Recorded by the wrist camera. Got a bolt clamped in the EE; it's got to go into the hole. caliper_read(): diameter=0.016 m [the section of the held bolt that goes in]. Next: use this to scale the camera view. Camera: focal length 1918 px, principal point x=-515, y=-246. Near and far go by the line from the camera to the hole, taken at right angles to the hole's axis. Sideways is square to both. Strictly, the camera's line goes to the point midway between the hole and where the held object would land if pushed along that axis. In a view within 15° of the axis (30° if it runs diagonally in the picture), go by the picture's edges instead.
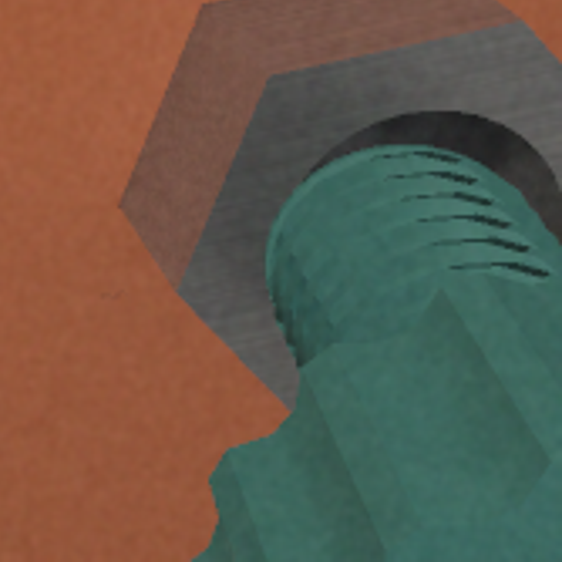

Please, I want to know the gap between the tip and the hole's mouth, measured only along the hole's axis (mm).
1 mm

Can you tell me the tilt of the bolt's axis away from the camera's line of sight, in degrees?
32.1 degrees

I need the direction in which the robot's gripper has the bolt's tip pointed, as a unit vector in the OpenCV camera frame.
[0.15, -0.25, 0.96]

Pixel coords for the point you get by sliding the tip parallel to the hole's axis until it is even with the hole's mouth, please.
x=388, y=248

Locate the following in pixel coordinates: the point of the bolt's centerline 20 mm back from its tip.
x=518, y=459

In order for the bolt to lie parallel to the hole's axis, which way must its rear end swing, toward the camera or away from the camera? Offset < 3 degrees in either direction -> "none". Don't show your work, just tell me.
Away

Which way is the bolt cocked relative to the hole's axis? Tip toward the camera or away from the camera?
Away

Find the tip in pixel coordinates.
x=397, y=258

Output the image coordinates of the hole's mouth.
x=421, y=241

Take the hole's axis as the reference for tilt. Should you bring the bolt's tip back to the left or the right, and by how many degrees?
The left, 6.1°

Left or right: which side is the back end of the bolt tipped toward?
Left

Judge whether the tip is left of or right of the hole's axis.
Left

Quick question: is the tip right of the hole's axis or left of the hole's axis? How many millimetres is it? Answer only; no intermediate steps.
Left, 2 mm
